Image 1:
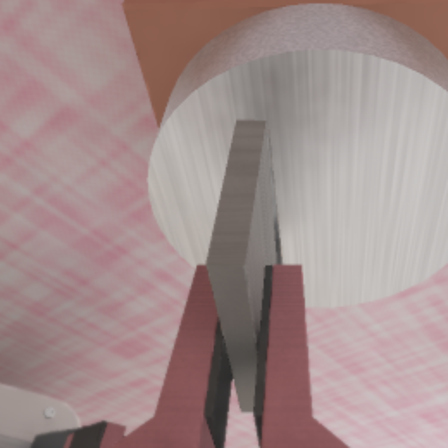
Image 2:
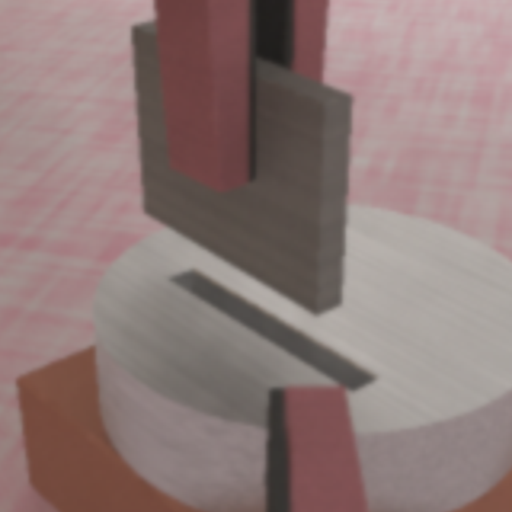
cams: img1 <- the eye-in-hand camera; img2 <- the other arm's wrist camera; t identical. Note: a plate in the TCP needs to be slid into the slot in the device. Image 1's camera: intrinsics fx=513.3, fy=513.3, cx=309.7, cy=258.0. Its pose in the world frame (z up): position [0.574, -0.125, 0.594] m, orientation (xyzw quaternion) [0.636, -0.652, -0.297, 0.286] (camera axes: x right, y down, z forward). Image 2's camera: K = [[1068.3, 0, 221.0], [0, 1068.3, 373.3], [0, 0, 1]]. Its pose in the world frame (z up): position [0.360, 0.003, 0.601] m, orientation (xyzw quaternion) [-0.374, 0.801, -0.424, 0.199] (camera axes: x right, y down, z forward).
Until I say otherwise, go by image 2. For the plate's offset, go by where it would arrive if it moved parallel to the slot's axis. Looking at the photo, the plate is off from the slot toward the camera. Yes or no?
No
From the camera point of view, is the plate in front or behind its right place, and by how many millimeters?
Behind, 7.2 mm
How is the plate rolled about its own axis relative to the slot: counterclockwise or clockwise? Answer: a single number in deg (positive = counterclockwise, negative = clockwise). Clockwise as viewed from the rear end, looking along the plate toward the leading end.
-2
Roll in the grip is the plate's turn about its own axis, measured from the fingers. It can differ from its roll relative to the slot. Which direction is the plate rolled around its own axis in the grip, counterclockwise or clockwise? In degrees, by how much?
0°
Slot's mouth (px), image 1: (264, 212)
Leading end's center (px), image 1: (260, 213)
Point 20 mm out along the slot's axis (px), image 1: (259, 272)
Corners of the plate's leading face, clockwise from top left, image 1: (236, 119), (266, 119), (278, 281), (256, 281)
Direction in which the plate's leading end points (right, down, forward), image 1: [0.03, -0.75, 0.66]
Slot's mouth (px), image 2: (264, 323)
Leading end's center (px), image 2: (235, 256)
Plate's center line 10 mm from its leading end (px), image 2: (234, 206)
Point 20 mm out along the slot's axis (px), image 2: (267, 224)
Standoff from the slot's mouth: 9.9 mm
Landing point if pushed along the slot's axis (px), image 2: (234, 303)
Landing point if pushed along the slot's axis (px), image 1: (263, 185)
